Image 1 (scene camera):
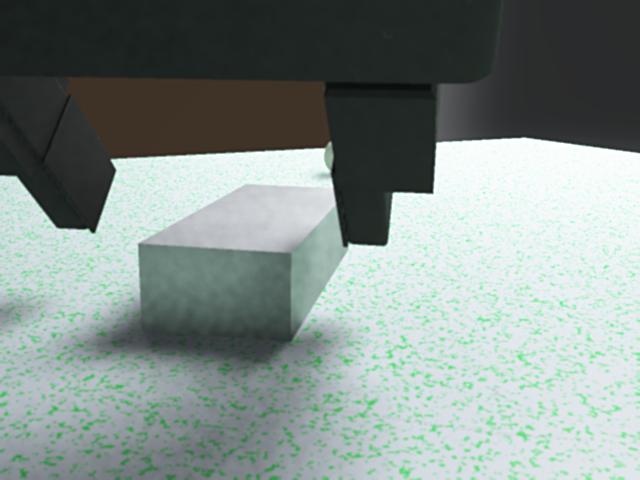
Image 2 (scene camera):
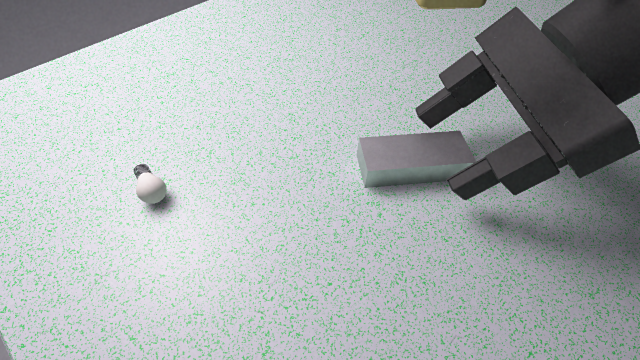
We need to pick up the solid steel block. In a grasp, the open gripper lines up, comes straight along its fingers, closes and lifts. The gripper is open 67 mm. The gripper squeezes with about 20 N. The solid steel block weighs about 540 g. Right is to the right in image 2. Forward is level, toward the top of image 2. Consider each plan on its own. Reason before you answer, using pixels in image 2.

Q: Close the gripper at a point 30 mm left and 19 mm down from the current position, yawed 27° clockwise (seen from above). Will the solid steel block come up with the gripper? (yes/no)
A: Open fingertips: [386, 197] and [403, 140]
Their height above the table: 6 mm
Way in: a finger hits the solid steel block at [442, 135].
Answer: no

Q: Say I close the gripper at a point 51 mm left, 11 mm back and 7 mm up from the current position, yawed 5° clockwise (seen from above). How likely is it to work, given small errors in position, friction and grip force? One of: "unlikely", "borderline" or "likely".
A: Open fingertips: [370, 124] and [382, 189]
Their height above the table: 32 mm
Way in: clear.
Between the pads: nothing. They close 5 mm to the side of it.
Answer: unlikely

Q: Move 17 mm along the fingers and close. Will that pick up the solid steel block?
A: Open fingertips: [407, 134] and [432, 195]
Their height above the table: 13 mm
Way in: clear.
The fingers overlap it by 23 mm from their tips.
Width at the pads: 36 mm
Once gripped, the pads press on it head-on.
Weight: about 540 g
Center of mass: [413, 158]
The pads can hold that.
Answer: Yes.
